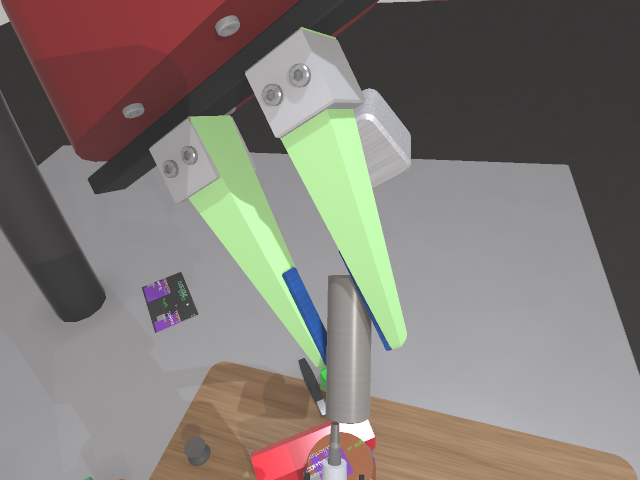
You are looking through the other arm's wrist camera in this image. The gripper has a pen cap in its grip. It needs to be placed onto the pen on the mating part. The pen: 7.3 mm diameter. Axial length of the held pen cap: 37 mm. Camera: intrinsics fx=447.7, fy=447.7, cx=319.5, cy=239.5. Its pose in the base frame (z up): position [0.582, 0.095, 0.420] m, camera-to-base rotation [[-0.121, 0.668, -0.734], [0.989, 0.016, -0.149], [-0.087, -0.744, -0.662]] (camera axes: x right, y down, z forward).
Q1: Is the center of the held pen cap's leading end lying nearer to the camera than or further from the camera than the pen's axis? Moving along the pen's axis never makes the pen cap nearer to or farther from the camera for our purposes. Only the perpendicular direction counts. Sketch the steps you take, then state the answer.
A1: Leading end at (347, 415), pen at (335, 423)
Gap along the axis ≈ 3.7 mm
Pushed straight on, it lands at (347, 429)
Its miss has a component of 5.5 px nearer to the camera
Scale that way ≈ 1.52 px/mm
Offset = 5.5 / 1.52 = 3.6 mm
Answer: Nearer
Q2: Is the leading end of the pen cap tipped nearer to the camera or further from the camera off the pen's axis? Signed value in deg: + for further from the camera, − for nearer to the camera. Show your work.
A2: If it were straight, the pen cap would be seen about 69° from end-on
It's seen about 69° from end-on
Its back end leans 69 - 69 = 0°
Answer: 0
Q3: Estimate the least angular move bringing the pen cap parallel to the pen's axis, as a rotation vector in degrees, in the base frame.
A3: [0, 0, 0]
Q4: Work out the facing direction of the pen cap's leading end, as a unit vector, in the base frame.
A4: [0.68, 0.00, -0.74]
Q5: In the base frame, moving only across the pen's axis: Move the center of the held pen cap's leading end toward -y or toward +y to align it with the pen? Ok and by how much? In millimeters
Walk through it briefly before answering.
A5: Move to the right ≈ -3.3 mm, along [-0.07, 1.00, -0.06]
Move further from the camera ≈ 3.6 mm, along [-0.73, -0.09, -0.67]
y: -3.3 × 1.0 + 3.6 × -0.09 = -3.6 mm
Answer: 3.6 mm -y
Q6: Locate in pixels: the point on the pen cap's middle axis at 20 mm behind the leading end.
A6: (349, 339)
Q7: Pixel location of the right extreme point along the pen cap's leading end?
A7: (369, 416)
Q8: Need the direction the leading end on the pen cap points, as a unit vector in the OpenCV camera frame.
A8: [-0.02, 1.00, -0.01]
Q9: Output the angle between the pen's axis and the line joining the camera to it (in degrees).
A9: 68
